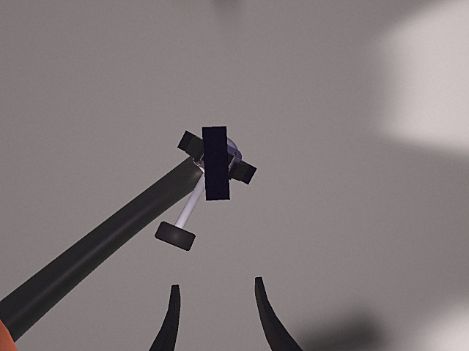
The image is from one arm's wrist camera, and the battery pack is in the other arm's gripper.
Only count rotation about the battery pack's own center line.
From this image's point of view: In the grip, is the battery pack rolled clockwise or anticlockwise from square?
anticlockwise
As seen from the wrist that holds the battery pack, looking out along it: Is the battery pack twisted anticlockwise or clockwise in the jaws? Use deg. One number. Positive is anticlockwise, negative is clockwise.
-31
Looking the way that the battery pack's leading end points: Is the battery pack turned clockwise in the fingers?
yes
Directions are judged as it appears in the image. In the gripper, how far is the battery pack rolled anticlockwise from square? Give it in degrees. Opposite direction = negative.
+31
